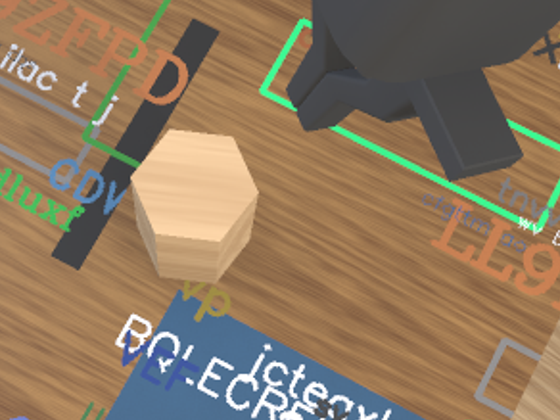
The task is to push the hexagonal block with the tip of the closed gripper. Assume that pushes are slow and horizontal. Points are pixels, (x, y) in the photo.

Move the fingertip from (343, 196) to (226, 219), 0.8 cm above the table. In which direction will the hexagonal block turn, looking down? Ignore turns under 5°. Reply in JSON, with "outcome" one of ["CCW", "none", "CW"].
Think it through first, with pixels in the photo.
In the photo, it goes mostly left.
The center of mass is at (193, 210). Projected to the push's height, it's at (193, 225).
The push's line passes through the center of mass.
Pushing left, through the center of mass, slides it with almost no turn.
Answer: {"outcome": "none"}
